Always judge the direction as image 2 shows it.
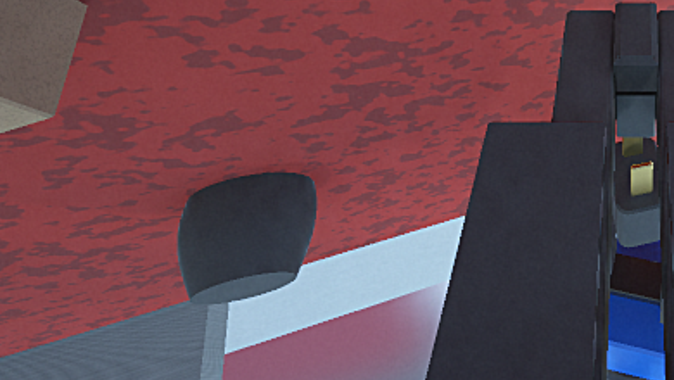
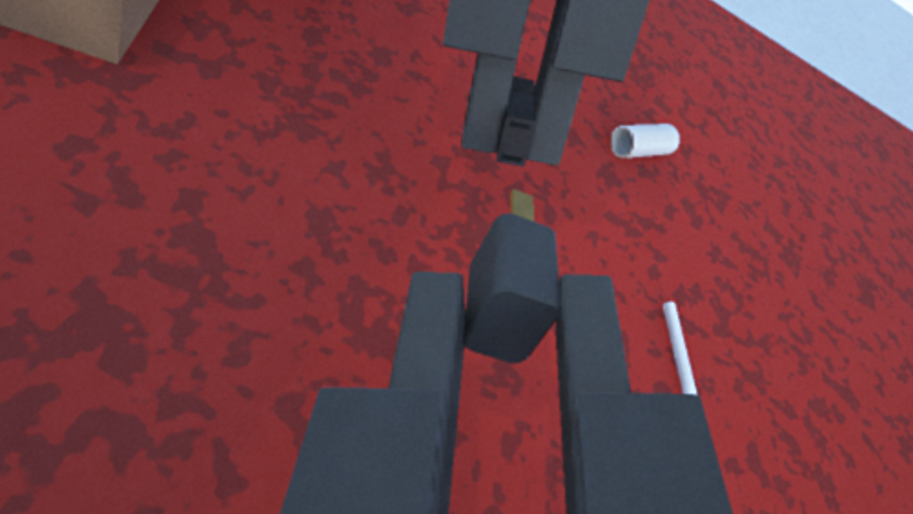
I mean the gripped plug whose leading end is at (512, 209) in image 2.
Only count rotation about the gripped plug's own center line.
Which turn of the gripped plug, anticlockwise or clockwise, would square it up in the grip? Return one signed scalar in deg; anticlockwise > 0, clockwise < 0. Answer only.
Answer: 24

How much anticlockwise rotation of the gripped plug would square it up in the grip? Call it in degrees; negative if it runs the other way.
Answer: 24
